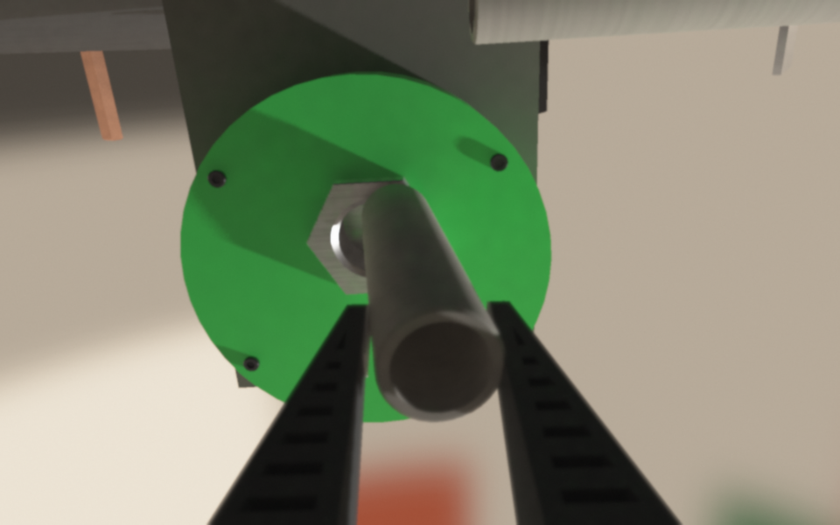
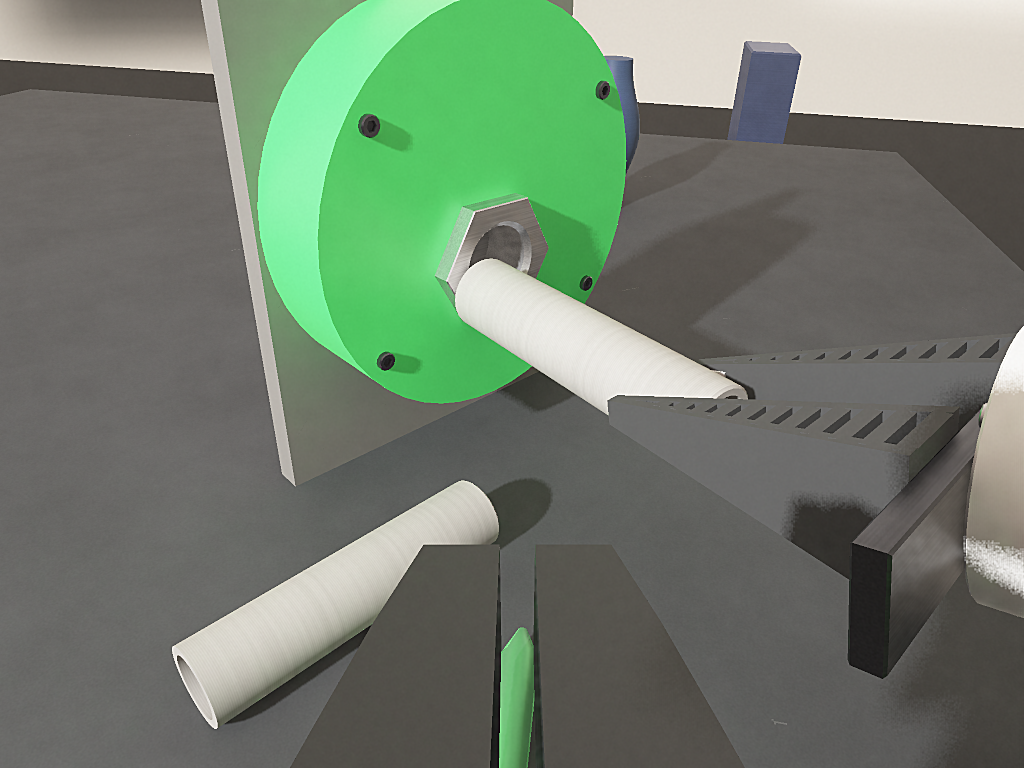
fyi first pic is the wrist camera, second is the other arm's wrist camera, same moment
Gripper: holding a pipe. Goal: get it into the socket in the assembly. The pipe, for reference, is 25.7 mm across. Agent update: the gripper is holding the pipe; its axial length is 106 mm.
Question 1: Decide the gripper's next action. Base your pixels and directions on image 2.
Tilt the pipe's back end 3 degrees up in the image and 5 degrees farther from the camera, pivoting on its tip. Shift the pipe 12.1 mm up in the image and 3.4 mm farther from the camera. Then push it straight in.

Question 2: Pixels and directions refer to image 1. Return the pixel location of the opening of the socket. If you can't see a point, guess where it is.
[373, 239]

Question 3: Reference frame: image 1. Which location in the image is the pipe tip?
[396, 218]

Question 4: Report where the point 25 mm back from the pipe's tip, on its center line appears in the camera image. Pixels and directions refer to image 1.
[402, 238]

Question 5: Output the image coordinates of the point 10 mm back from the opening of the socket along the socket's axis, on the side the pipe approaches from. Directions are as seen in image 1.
[371, 248]

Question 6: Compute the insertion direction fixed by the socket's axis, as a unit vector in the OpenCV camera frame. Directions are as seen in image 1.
[-0.02, -0.35, 0.94]

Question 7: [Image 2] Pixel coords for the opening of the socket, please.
[501, 263]

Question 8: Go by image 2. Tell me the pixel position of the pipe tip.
[484, 292]

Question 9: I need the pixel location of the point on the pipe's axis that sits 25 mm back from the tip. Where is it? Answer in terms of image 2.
[527, 317]

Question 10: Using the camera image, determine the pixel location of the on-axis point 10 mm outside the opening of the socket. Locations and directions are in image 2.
[520, 271]

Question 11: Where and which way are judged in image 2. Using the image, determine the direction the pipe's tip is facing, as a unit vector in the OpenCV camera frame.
[-0.61, -0.42, 0.67]

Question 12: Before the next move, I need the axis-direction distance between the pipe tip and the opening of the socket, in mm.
1.5

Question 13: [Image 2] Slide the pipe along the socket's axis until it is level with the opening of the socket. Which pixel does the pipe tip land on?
[482, 291]

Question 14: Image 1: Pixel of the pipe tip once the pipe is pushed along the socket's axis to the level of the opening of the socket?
[396, 217]

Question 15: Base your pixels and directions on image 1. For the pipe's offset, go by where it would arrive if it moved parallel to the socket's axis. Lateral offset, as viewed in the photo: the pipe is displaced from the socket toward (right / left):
Right

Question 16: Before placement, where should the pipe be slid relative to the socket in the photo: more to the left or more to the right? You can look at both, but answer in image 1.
It should be slid more to the left.

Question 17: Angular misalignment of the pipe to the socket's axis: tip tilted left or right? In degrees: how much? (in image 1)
6 degrees left

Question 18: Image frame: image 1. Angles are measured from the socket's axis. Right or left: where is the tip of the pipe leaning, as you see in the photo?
left
